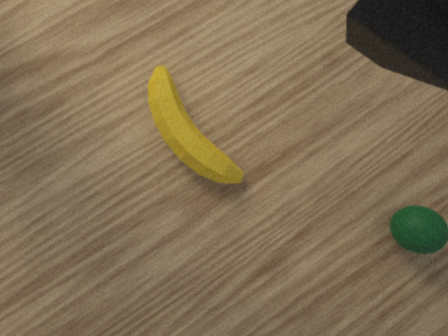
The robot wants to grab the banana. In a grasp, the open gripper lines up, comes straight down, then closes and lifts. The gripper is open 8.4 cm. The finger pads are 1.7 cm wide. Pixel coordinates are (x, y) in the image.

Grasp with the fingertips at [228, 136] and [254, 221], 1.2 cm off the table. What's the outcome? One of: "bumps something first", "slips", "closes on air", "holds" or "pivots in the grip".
slips
